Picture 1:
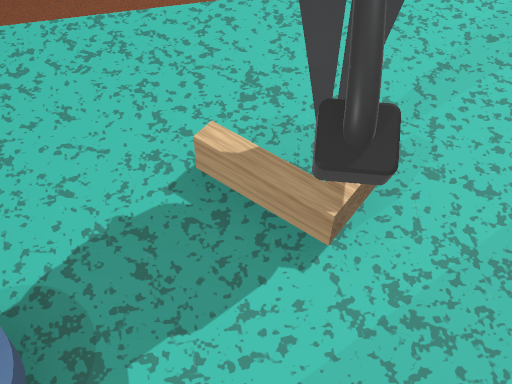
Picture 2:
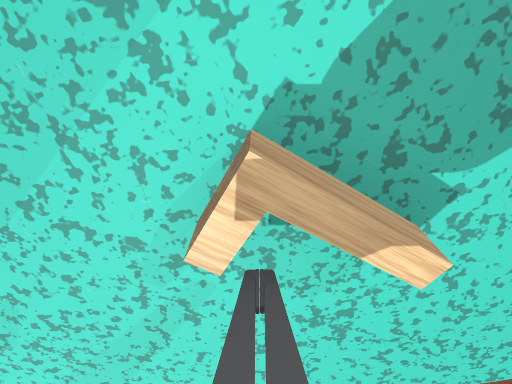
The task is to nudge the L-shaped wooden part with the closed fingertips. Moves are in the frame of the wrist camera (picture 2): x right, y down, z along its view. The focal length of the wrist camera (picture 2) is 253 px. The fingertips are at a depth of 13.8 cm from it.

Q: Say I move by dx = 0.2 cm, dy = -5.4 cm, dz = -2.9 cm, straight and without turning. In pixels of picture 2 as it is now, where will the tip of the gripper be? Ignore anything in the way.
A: (265, 169)

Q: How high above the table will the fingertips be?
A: 2.6 cm

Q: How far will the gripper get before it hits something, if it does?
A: About 2.4 cm

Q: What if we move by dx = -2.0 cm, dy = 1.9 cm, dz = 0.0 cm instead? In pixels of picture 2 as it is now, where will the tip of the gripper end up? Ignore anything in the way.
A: (222, 308)

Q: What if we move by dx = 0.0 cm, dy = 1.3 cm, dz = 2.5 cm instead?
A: (259, 280)

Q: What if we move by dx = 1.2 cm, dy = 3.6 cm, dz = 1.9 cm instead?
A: (277, 321)
